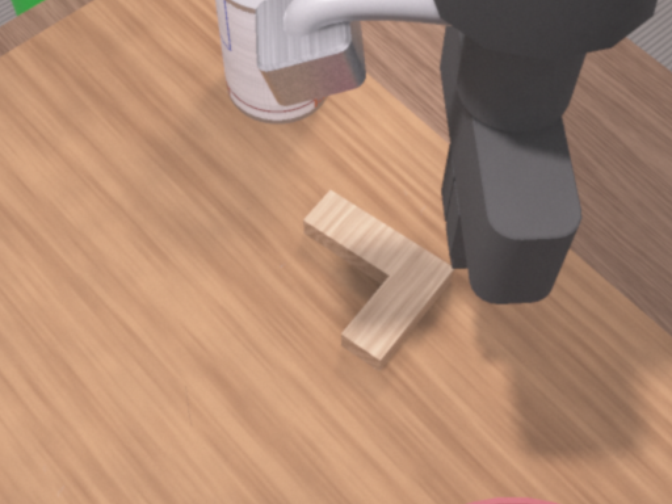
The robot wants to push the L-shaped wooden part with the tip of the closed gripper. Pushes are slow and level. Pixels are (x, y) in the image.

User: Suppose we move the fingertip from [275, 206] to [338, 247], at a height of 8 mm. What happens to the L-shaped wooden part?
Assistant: It slides along with almost no turn.
